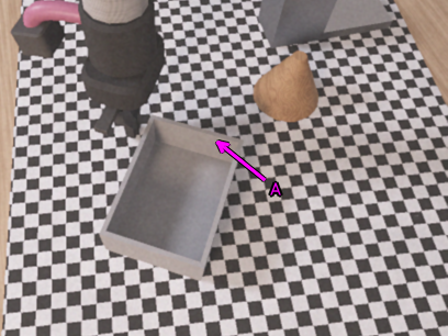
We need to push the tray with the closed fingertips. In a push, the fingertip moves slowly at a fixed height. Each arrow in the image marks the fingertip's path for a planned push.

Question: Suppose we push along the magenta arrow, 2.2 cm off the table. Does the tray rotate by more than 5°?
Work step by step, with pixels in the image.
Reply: The push goes from (263, 179) to (218, 142).
In the image, it goes mostly left.
The center of mass is at (175, 197).
The push's line passes above the center of mass.
Pushing left, above the center of mass, turns it counterclockwise.
Answer: Yes.
